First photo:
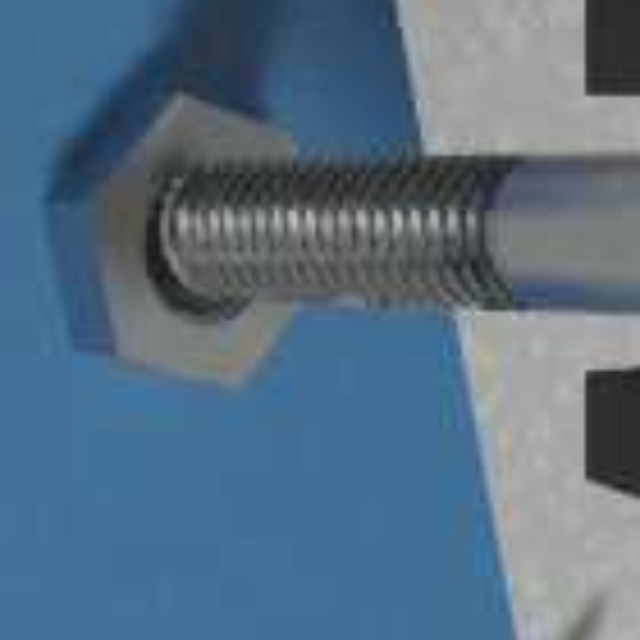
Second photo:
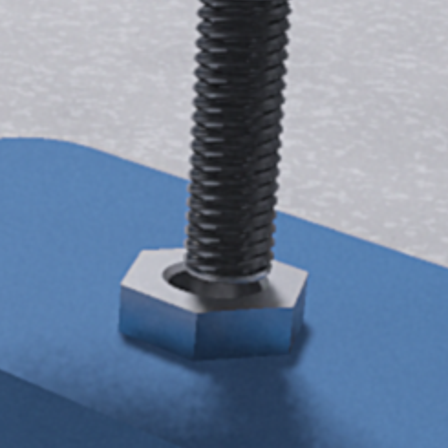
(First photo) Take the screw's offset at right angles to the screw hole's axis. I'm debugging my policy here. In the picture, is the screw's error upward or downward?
Upward
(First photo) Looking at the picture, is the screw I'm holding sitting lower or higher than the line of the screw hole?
higher
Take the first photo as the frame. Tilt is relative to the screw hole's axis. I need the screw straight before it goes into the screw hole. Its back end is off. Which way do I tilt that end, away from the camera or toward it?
Toward the camera.
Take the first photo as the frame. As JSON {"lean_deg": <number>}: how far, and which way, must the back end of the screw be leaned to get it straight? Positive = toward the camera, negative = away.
{"lean_deg": 2}
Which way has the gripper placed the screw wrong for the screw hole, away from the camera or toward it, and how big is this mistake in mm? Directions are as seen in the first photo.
Toward the camera, 0.9 mm.
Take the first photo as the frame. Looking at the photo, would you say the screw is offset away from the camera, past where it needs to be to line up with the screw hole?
No
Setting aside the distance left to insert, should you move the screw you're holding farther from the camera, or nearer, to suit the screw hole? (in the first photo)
Farther
